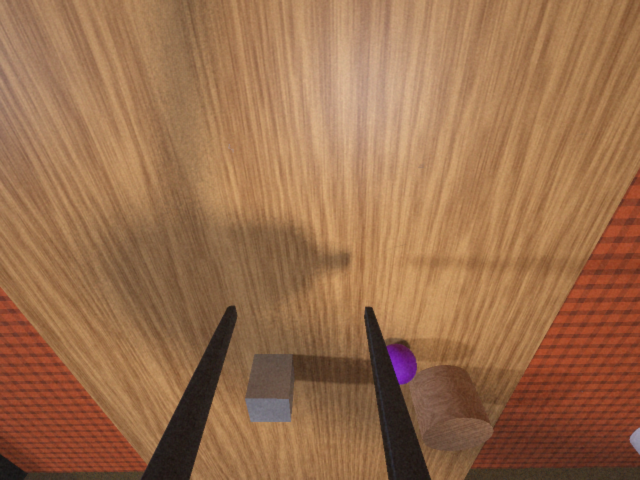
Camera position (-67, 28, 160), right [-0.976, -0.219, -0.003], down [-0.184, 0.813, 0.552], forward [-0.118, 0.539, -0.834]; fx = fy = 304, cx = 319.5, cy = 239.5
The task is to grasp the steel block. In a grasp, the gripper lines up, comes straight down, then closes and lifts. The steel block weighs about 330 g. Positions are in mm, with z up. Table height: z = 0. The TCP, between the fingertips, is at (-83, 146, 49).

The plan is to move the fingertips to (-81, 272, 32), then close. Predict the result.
It's held firmly, and lifts cleanly.

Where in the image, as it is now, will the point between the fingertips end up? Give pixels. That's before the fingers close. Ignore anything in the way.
(270, 404)

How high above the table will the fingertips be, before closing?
32 mm

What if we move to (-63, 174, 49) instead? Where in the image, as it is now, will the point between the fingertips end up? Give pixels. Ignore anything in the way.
(257, 340)

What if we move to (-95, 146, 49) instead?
(322, 314)

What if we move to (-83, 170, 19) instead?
(296, 302)

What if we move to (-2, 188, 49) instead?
(146, 340)

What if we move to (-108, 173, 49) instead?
(334, 350)

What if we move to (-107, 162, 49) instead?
(337, 338)
